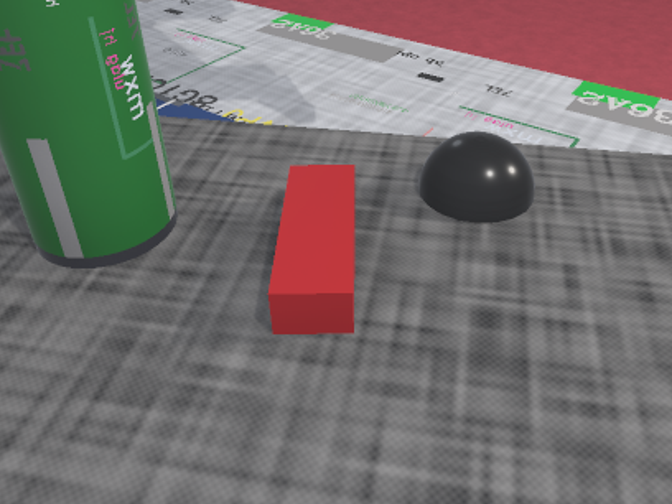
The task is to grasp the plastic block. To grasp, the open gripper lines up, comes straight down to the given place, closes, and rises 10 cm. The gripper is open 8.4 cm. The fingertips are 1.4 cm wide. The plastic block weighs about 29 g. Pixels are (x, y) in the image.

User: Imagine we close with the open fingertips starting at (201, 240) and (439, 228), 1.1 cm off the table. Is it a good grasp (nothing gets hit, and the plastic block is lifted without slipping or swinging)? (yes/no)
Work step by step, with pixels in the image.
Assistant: Way in: clear.
The fingers overlap it by 0.6 cm from their tips.
Width at the pads: 2.5 cm
Once gripped, the pads press on it head-on.
Weight: about 29 g
Center of mass: (318, 239), 0.0 cm horizontally from the middle of where it's gripped
The pads can hold that.
Answer: yes
